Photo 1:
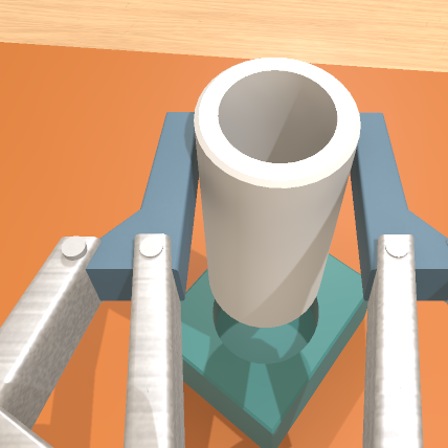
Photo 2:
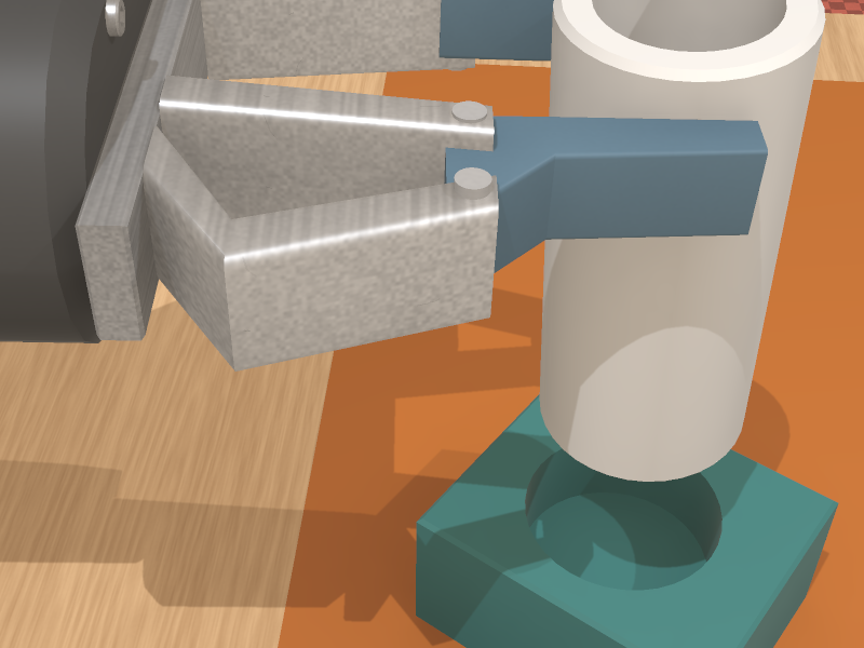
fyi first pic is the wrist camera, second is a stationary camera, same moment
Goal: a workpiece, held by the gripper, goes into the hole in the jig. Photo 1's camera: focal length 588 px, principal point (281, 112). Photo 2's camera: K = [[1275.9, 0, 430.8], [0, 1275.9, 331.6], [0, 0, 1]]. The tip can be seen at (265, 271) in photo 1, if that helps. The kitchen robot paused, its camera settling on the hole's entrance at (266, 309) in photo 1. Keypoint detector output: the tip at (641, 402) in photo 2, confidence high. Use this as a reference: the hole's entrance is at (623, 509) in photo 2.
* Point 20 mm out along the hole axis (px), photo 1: (266, 285)
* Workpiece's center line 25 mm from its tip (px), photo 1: (268, 236)
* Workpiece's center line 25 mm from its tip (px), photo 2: (652, 304)
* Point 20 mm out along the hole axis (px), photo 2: (634, 442)
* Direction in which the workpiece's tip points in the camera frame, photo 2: [0.04, 0.71, 0.70]
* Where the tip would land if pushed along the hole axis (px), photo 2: (622, 507)
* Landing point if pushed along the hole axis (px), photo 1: (264, 309)

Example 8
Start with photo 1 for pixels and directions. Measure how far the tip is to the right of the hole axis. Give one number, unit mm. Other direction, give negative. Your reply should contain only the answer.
-0.4

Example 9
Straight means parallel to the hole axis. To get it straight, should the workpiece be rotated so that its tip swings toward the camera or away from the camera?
Toward the camera

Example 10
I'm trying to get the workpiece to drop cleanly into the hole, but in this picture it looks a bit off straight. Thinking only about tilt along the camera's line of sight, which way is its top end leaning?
Toward the camera

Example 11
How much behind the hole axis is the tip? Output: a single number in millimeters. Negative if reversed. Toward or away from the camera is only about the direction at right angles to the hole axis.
0.0

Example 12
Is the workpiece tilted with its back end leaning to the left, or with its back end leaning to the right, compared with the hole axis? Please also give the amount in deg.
2° right

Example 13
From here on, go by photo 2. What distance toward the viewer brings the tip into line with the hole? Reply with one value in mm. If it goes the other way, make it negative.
0.4
